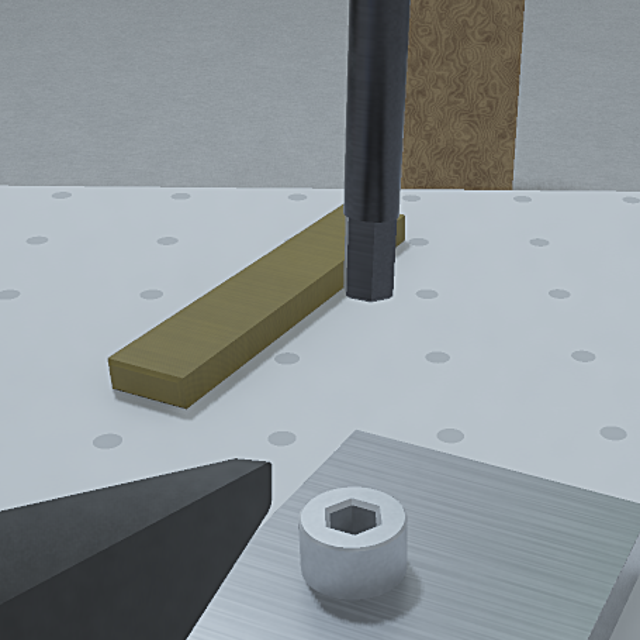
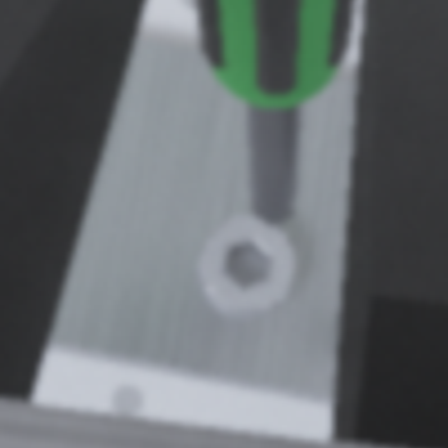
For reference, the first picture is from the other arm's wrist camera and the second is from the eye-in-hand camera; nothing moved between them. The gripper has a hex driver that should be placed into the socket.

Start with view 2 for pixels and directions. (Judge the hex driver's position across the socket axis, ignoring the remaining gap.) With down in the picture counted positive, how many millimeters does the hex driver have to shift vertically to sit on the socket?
3 mm

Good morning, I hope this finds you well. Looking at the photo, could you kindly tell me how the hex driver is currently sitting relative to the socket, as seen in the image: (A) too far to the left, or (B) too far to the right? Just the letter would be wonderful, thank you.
B

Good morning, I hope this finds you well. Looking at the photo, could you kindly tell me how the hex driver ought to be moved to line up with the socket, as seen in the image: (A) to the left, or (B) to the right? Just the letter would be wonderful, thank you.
A

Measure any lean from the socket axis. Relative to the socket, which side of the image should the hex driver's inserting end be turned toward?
Left

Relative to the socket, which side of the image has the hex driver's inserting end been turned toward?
Right
